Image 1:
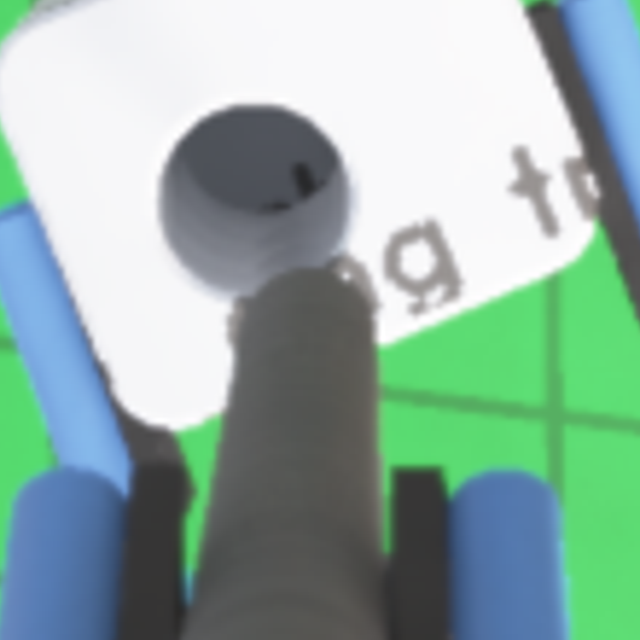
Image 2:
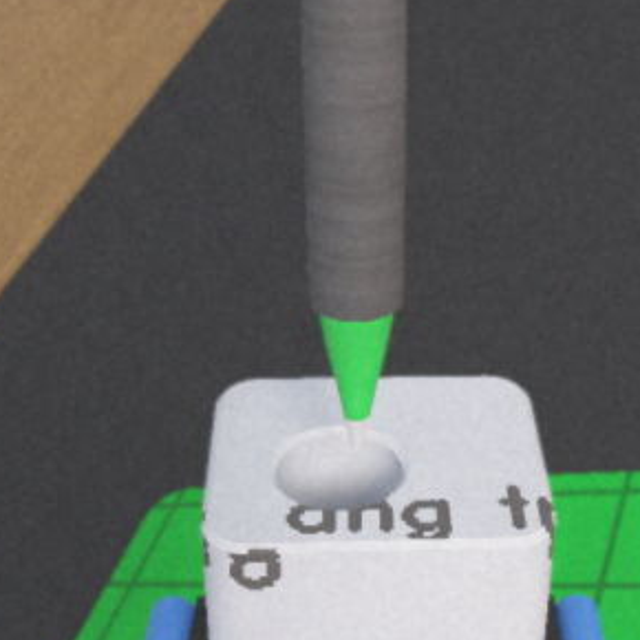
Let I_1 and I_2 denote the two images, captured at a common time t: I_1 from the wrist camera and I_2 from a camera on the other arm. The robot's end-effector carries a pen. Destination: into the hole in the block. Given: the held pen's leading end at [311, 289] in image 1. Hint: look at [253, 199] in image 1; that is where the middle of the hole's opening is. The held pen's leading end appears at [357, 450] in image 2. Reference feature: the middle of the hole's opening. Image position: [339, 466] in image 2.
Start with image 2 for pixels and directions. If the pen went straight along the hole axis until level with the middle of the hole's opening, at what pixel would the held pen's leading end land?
[357, 503]
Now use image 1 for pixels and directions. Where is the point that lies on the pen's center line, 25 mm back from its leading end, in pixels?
[305, 369]
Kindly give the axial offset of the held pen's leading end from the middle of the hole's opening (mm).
6.1
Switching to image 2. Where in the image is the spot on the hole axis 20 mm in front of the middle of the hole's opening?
[339, 285]
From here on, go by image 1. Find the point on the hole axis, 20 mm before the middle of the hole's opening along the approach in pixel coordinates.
[246, 251]
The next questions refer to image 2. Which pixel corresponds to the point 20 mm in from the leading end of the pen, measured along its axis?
[355, 255]
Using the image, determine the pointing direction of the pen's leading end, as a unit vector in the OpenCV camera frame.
[-0.03, 0.88, 0.48]
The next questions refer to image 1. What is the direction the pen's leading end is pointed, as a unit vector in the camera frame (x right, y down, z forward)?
[-0.08, 0.02, 1.00]
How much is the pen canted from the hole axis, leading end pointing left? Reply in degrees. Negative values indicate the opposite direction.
-1
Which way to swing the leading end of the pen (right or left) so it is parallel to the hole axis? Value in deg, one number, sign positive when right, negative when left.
-1
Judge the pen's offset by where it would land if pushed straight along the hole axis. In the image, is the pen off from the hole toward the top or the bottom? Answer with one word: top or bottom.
bottom
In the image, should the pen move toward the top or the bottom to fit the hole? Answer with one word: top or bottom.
top
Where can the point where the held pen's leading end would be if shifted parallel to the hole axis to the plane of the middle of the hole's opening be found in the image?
[312, 272]
